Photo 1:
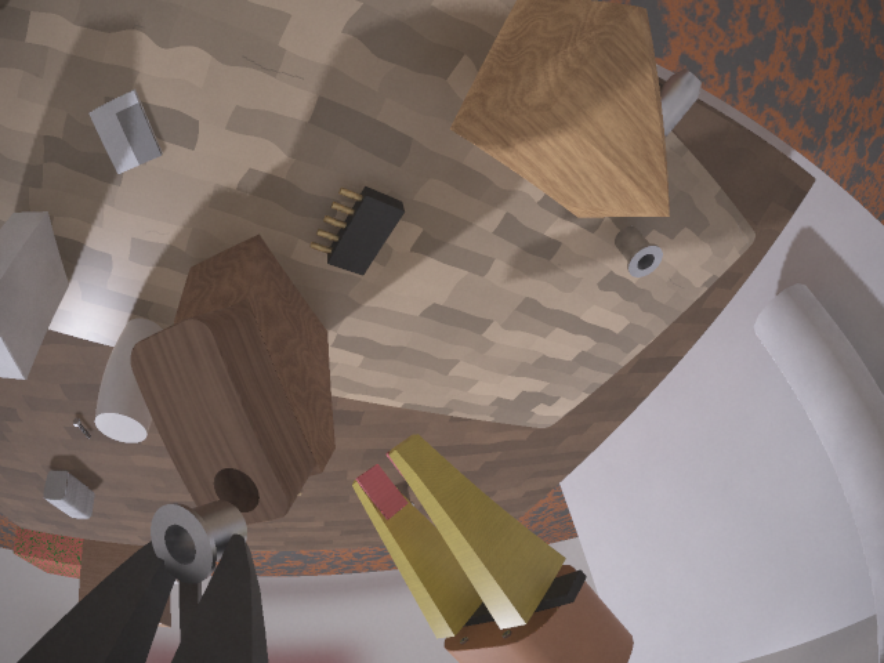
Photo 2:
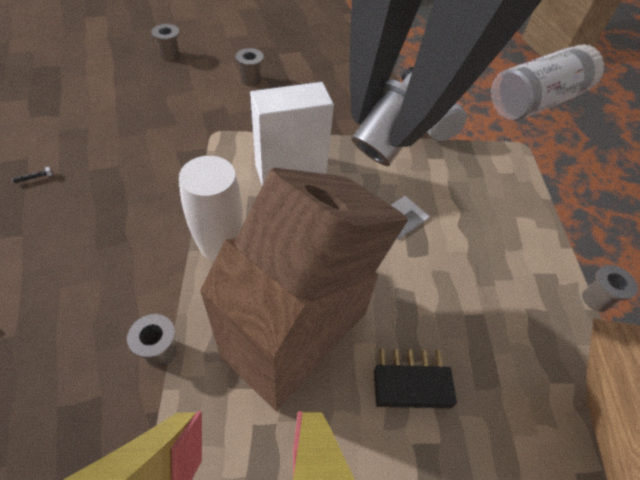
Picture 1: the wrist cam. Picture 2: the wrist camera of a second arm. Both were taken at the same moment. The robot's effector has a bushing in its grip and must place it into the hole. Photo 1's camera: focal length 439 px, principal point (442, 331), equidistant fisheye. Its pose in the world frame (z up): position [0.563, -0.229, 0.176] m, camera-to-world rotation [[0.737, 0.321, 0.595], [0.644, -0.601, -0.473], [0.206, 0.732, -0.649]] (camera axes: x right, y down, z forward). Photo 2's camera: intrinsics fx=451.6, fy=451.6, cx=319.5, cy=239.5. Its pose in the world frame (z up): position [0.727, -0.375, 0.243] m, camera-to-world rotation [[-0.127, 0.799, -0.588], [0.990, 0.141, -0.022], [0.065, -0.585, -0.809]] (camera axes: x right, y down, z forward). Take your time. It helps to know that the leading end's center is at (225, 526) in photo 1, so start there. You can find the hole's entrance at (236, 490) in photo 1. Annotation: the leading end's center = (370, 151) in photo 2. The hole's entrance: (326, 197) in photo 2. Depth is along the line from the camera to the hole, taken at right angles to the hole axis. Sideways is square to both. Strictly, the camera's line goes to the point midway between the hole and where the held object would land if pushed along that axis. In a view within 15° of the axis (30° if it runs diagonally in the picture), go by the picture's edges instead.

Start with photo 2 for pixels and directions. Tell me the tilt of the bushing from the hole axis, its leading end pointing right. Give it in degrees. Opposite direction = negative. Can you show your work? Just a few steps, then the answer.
Leading end at (370, 151)
10 mm back along its center line: (386, 129)
If it were straight, that would be at (384, 127)
The difference has a component of 3.1 px right
At about 2.78 px/mm, that's 3.1 / 2.78 = 1.1 mm
Its back end leans asin(1.1 / 10) = 6° that way, so its leading end points left
So: -6

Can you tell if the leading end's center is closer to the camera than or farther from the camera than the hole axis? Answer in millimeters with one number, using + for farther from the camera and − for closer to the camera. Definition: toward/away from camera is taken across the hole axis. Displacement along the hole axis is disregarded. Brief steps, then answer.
Photo 2: leading end at (370, 151), hole at (326, 197)
Photo 1: leading end at (225, 526), hole at (236, 490)
Let g be the gap along the axis, d the offset away from photo 2's camera, and s the offset to the right in photo 2
s ≈ 6.0 mm
In photo 2 it looks 22.2 mm out along the axis: 0.97 g + 0.23 d = 22.2
In photo 1 it looks 4.5 mm across the axis (right is positive): -1.0 d + 0.1 s = 4.5
Solving: g = 23.8 mm, d = -3.9 mm
So: -3.9

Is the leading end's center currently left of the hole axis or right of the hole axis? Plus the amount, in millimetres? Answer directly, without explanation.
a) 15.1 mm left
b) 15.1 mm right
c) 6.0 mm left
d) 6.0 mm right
d

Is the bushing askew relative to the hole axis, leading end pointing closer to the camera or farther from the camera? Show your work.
If it were straight, the bushing would be seen about 85° from end-on
It's seen about 103° from end-on
Its back end leans 103 - 85 = 18° farther from the camera, so its leading end points closer to the camera
So: closer
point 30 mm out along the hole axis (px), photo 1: (198, 536)
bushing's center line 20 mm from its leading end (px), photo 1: (186, 542)
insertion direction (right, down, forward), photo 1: [0.01, -0.17, 0.98]
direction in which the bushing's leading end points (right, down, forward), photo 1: [0.13, 0.14, 0.98]
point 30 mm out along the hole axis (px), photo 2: (365, 127)
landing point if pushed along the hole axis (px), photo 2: (338, 207)
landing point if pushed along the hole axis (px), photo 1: (252, 490)
